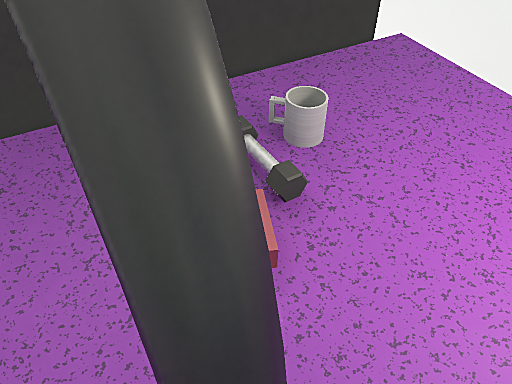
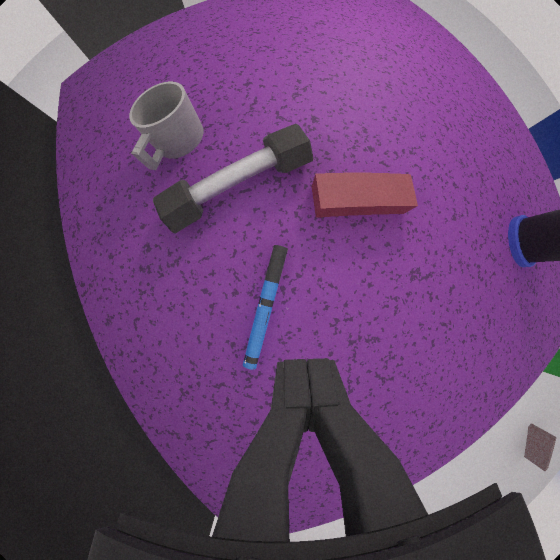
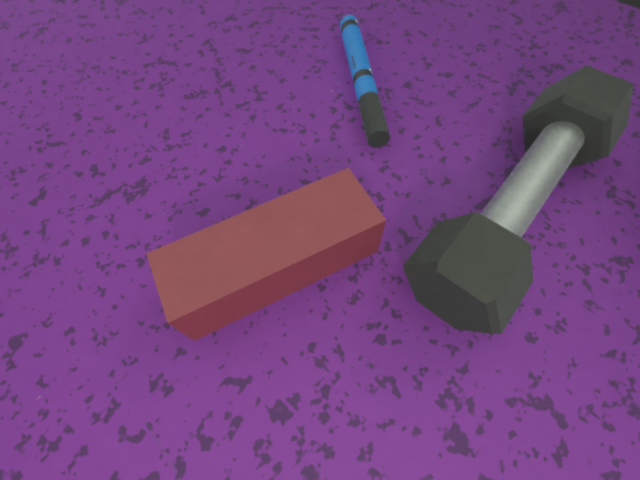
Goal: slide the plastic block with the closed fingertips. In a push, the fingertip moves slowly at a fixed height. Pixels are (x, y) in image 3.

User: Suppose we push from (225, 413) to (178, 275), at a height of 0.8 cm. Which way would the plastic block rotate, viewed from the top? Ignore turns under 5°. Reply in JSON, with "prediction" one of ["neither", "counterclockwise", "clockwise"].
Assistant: {"prediction": "clockwise"}
